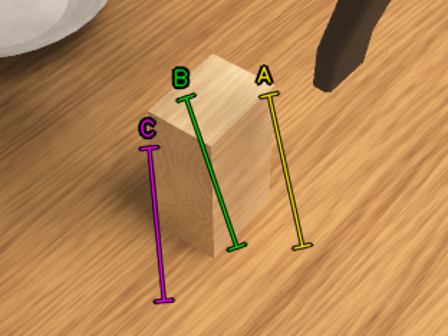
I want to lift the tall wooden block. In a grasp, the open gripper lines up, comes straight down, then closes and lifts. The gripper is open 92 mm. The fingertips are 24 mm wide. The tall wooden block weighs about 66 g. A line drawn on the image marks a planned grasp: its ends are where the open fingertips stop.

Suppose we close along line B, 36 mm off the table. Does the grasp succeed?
Yes.
